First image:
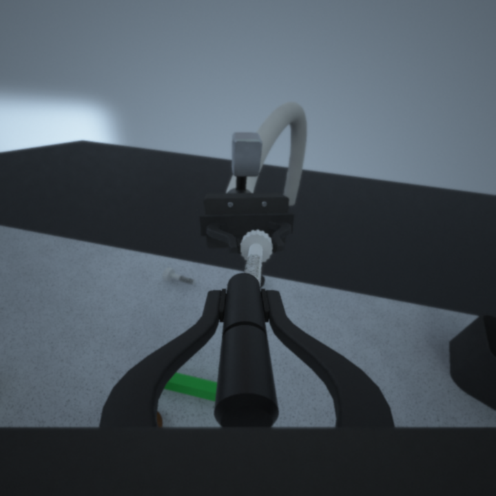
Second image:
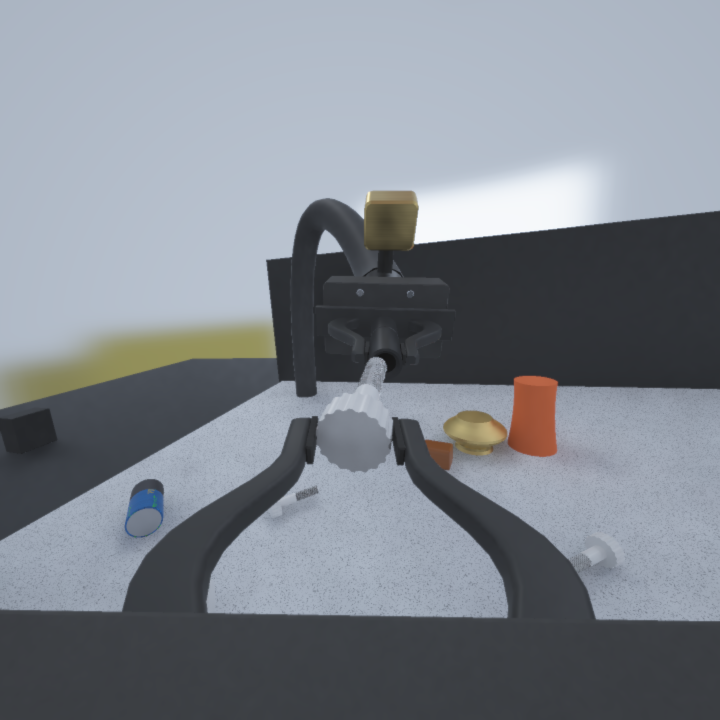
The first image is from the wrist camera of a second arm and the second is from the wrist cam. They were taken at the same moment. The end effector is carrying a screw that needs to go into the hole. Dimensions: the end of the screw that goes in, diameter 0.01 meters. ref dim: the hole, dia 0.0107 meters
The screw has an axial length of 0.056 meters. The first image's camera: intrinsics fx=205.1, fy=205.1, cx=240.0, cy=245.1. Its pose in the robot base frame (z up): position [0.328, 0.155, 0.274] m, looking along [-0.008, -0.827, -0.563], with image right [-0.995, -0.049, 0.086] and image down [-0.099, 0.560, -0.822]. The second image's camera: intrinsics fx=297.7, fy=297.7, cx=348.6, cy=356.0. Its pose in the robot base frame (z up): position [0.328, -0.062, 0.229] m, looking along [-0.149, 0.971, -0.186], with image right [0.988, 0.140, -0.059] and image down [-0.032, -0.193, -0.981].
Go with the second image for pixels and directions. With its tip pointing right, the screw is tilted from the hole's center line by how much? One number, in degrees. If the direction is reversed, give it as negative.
+7
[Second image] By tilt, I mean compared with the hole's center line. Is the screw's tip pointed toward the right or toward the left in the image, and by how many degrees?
Toward the right, 7°
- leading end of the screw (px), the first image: [251, 284]
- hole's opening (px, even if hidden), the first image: [243, 286]
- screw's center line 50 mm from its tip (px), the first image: [256, 247]
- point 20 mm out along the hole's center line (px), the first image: [242, 268]
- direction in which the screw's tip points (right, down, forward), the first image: [-0.13, 0.38, -0.92]
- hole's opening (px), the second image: [385, 364]
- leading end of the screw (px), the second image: [376, 366]
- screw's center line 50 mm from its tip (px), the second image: [355, 429]
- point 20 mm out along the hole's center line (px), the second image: [386, 383]
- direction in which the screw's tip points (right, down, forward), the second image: [0.22, -0.38, 0.90]
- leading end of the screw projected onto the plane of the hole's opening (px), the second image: [376, 364]
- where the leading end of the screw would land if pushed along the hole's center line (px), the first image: [251, 286]
